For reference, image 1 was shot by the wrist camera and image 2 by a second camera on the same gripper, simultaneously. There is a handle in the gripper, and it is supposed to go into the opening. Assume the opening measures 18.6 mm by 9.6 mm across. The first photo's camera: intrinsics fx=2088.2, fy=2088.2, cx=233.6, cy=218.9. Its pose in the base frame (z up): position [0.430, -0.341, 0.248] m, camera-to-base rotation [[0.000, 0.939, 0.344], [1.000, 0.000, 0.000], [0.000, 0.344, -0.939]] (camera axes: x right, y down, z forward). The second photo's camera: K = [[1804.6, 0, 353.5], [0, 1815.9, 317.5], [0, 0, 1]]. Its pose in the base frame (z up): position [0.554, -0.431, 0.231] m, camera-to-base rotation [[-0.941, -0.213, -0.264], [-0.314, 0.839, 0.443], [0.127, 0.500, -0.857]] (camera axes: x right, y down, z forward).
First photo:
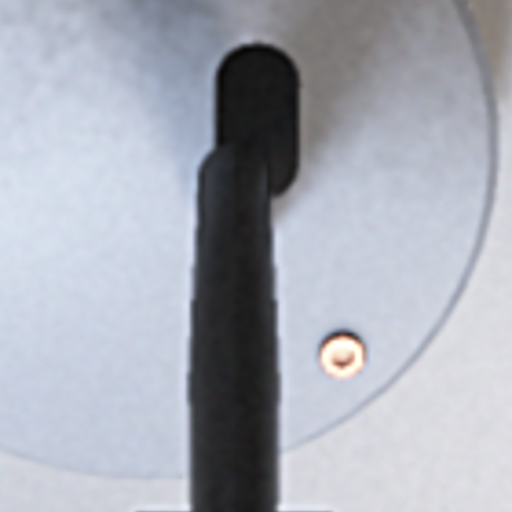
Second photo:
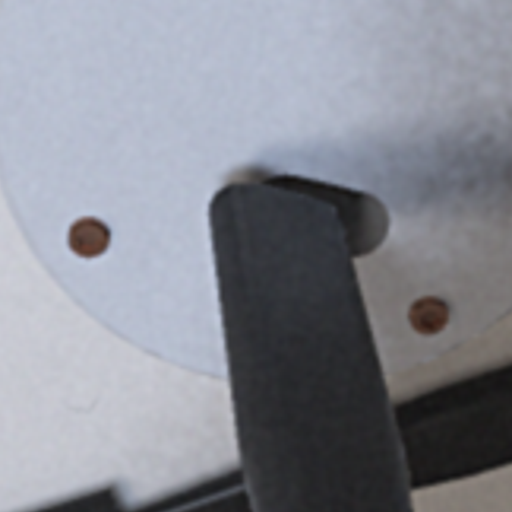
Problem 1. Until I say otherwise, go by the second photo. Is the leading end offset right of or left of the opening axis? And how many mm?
5.4 mm left
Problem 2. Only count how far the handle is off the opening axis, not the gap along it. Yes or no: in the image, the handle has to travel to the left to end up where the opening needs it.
No
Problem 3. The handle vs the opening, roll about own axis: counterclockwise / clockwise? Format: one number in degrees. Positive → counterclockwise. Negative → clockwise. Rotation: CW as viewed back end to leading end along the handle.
0
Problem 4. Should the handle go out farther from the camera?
Yes
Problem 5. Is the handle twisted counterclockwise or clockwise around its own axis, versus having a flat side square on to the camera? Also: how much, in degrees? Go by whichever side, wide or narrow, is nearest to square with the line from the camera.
27 deg clockwise
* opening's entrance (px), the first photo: x=256, y=123
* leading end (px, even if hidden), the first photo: x=234, y=204
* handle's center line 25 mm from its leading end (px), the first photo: x=234, y=291
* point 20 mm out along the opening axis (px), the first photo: x=259, y=183
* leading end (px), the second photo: x=273, y=205
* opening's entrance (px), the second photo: x=319, y=216
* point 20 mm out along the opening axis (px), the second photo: x=338, y=294
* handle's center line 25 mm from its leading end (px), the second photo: x=293, y=306
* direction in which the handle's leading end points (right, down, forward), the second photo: [-0.13, -0.50, 0.86]
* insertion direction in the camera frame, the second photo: [-0.13, -0.50, 0.86]
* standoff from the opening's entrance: 5.5 mm
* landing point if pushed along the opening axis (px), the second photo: x=269, y=185
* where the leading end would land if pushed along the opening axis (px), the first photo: x=234, y=188
